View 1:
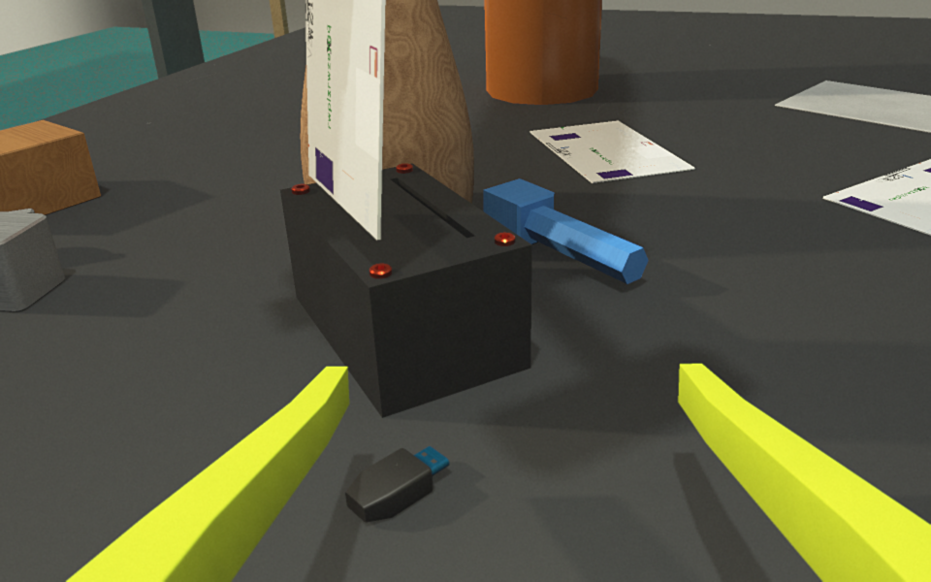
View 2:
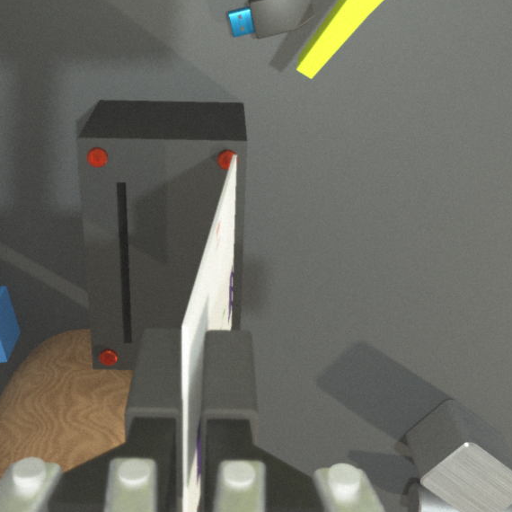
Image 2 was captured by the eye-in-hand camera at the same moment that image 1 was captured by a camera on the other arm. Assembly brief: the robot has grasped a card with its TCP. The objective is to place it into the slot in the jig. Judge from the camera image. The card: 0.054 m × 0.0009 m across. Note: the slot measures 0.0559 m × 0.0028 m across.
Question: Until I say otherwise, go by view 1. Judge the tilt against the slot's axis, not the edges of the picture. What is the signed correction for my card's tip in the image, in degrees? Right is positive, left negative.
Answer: 6°
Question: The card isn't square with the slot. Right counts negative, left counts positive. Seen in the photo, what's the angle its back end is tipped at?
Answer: -6°
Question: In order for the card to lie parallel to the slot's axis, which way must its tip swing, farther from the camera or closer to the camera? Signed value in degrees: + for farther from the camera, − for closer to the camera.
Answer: 2
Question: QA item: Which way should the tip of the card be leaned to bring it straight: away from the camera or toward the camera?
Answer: The tip should be leaned 2° away from the camera.
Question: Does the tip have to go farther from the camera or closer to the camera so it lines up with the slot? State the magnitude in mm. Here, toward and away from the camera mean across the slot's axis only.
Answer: 25.1 mm farther
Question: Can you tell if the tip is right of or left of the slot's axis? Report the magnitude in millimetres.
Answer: 25.3 mm left
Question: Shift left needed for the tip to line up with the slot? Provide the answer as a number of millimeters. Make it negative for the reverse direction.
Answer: -25.3
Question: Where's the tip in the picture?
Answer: [341, 204]
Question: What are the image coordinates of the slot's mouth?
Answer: [428, 205]
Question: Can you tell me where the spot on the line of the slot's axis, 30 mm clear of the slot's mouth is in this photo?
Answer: [423, 109]
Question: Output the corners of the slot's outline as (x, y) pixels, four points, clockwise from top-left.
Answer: [389, 179], [397, 177], [475, 236], [466, 238]
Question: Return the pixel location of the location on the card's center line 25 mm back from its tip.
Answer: [340, 113]
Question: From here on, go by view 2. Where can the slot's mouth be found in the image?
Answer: [124, 266]
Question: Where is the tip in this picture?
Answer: [232, 244]
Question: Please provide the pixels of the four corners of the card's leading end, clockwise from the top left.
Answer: [233, 159], [236, 159], [231, 321], [228, 321]
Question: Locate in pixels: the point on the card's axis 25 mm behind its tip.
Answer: [222, 287]
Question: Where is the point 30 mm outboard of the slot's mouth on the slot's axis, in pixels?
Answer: [111, 318]
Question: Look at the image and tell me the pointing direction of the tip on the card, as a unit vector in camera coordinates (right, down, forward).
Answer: [0.12, -0.42, 0.90]
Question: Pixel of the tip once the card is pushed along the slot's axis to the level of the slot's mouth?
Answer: [231, 226]
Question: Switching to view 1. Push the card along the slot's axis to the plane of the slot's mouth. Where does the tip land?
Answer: [345, 245]
